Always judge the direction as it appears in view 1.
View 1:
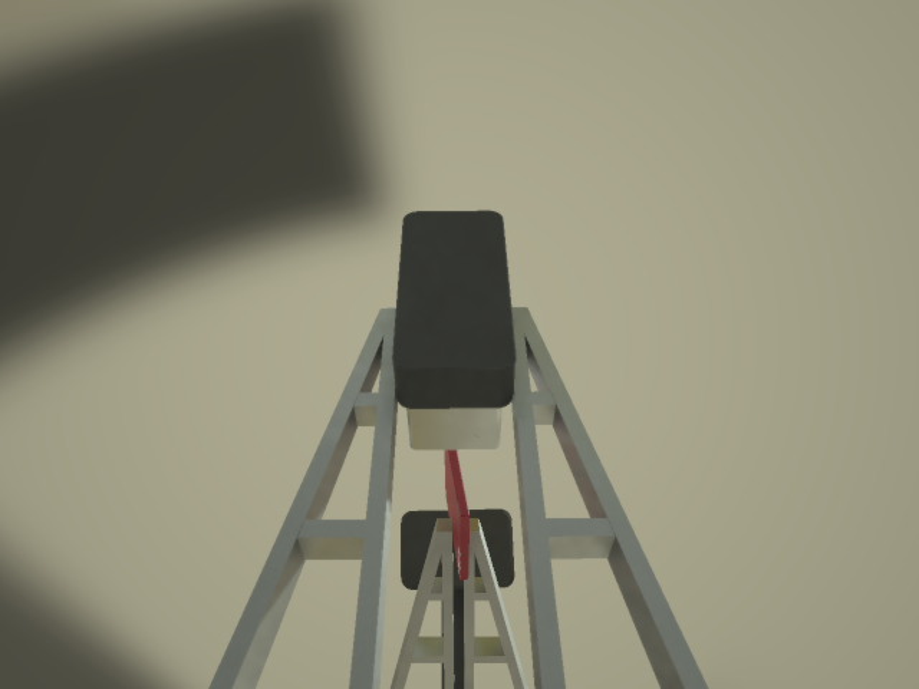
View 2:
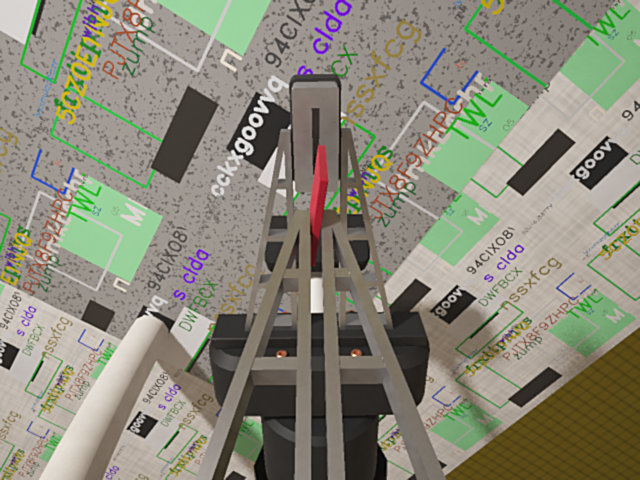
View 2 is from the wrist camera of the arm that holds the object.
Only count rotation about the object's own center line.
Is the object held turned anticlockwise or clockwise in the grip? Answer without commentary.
anticlockwise

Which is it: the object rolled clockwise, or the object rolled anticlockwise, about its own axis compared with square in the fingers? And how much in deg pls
9 degrees anticlockwise
